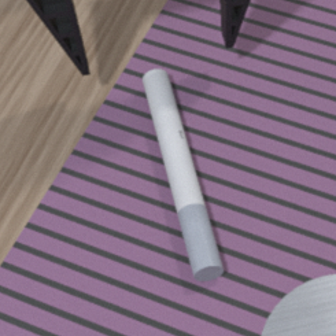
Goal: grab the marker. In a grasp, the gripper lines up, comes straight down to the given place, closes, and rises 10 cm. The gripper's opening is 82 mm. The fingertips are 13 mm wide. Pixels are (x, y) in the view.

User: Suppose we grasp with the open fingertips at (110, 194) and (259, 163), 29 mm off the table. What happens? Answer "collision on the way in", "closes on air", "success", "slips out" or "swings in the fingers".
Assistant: closes on air
